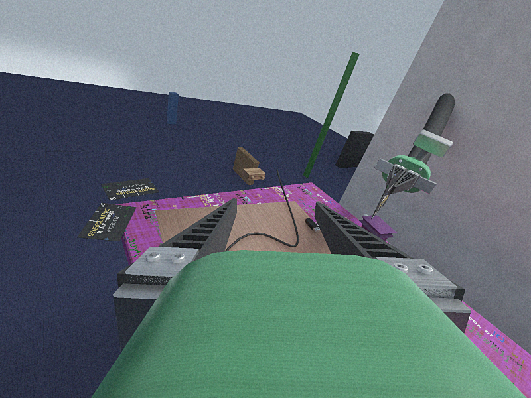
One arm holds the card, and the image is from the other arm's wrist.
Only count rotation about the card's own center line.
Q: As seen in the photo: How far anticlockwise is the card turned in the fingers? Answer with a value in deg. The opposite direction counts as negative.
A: 5
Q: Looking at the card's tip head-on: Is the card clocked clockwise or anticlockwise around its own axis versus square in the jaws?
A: anticlockwise
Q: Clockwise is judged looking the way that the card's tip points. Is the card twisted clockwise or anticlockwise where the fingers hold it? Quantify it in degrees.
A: clockwise, 5°
